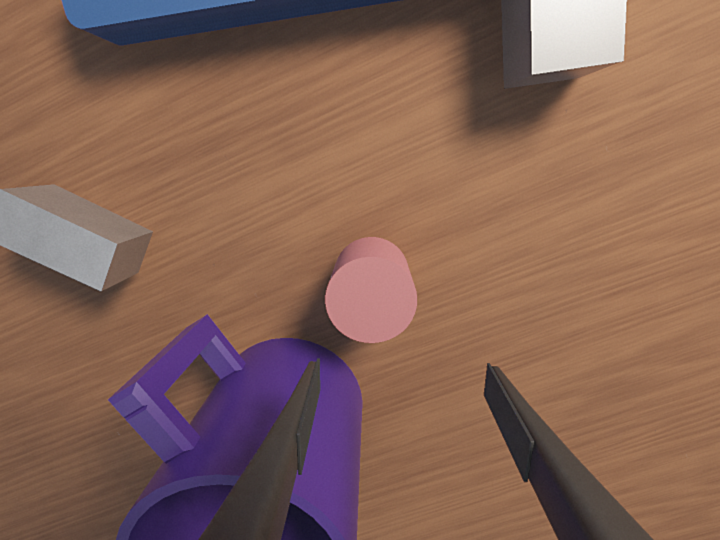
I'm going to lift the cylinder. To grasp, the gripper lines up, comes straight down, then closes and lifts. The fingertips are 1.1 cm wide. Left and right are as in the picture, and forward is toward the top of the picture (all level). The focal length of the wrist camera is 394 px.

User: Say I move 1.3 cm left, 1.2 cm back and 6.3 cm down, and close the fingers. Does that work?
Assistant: No.
